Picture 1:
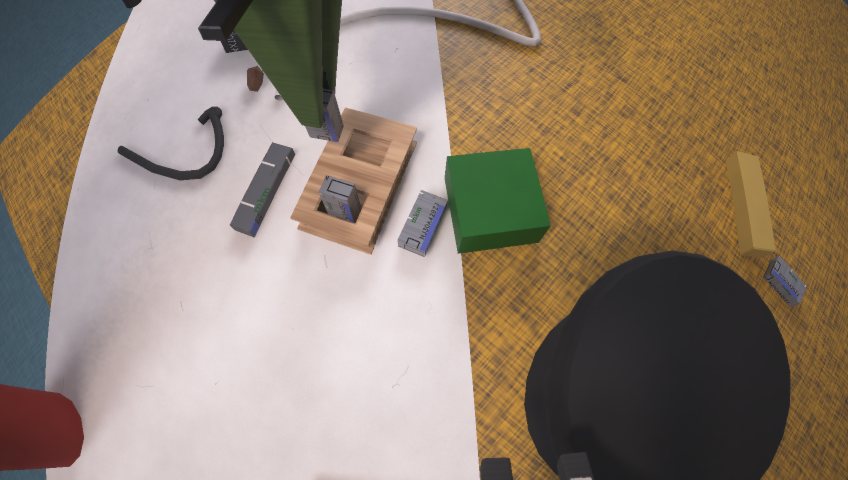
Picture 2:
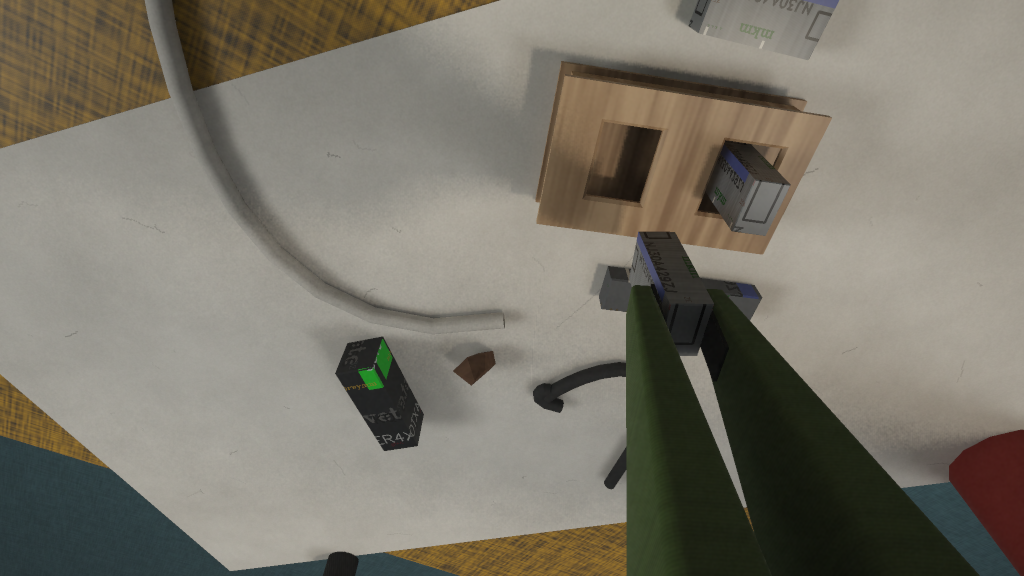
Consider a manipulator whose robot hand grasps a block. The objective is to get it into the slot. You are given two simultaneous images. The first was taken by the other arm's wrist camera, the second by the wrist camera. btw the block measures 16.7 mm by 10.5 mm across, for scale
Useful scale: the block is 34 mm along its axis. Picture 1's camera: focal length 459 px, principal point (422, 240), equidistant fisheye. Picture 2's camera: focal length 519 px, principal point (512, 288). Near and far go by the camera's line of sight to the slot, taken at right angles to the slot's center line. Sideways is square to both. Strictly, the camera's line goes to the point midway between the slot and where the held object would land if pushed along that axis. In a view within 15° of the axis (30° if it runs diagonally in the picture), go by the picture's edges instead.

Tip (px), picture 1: (326, 131)
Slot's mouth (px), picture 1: (366, 147)
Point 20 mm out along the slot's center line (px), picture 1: (363, 128)
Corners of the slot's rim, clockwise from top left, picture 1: (353, 130), (391, 140), (380, 165), (341, 154)
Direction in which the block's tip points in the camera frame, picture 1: [0.00, 0.30, 0.95]
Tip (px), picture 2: (651, 255)
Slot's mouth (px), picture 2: (623, 165)
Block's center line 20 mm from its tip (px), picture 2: (668, 296)
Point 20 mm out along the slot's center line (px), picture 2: (635, 194)
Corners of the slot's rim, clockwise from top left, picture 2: (604, 122), (664, 131), (640, 204), (586, 196)
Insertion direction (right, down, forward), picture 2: [0.02, -0.59, 0.81]
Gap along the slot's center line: 22.4 mm
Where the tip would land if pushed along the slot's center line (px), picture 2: (637, 219)
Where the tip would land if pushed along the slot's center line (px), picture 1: (333, 152)
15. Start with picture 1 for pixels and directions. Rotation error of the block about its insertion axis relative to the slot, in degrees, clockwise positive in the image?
-6.5
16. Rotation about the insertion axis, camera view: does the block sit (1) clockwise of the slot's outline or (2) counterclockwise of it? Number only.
2
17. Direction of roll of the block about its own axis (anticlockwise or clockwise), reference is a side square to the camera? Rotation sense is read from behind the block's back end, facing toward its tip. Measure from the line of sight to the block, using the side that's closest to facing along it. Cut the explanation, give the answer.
Clockwise
